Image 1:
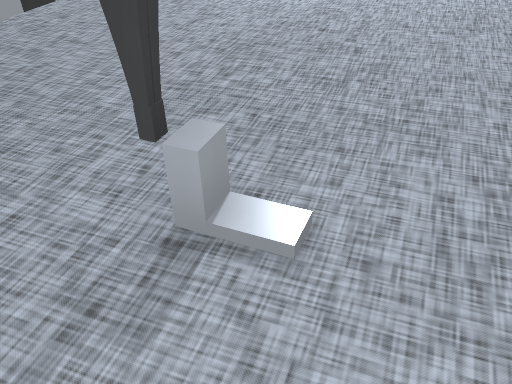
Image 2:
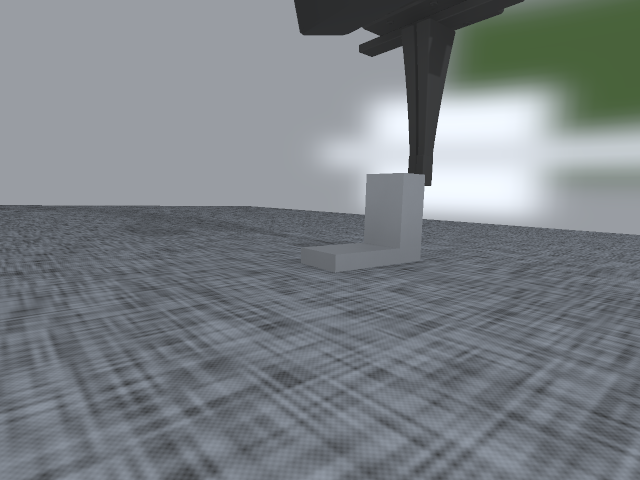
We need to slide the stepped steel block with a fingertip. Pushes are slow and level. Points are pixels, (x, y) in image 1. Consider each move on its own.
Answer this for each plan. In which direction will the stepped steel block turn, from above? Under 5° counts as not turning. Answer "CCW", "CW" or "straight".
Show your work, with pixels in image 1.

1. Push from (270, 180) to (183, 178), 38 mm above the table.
Center of mass: (217, 190)
Looking along the push, its line passes 12 mm left of the center of mass.
Pushing on the left turns it clockwise.
Answer: CW

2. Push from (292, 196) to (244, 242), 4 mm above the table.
Center of mass: (217, 190)
Looking along the push, its line passes 27 mm left of the center of mass.
Pushing on the left turns it clockwise.
Answer: CW

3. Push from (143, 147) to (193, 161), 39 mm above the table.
Center of mass: (217, 190)
Looking along the push, its line passes 2 mm right of the center of mass.
That leaves almost no lever to turn it.
Answer: straight
